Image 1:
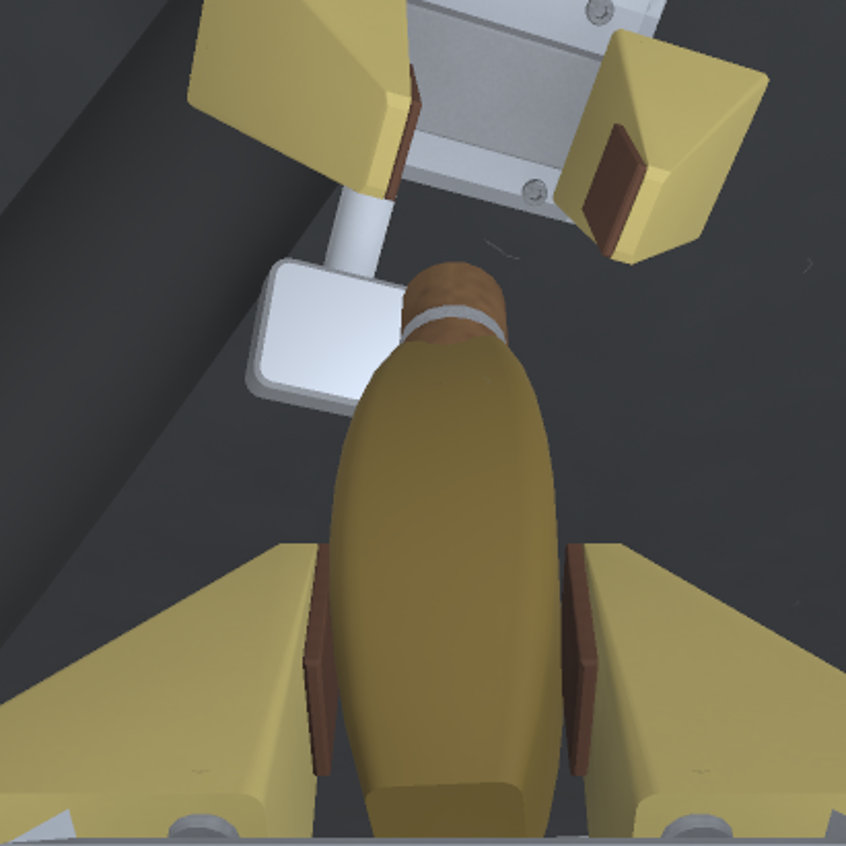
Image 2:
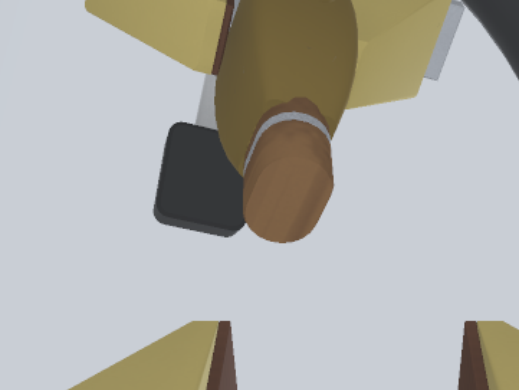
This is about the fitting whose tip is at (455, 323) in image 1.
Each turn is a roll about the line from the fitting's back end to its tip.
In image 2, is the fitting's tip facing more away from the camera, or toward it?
toward
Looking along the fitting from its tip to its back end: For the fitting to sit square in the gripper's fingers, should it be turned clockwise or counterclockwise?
counterclockwise
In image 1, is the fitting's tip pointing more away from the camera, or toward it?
away
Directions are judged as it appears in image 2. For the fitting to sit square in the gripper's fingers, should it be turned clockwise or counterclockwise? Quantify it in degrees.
counterclockwise, 6°
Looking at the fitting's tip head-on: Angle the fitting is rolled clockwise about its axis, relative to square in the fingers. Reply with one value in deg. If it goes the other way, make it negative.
6
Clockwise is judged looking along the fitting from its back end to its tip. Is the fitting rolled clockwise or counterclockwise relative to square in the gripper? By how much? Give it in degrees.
counterclockwise, 6°
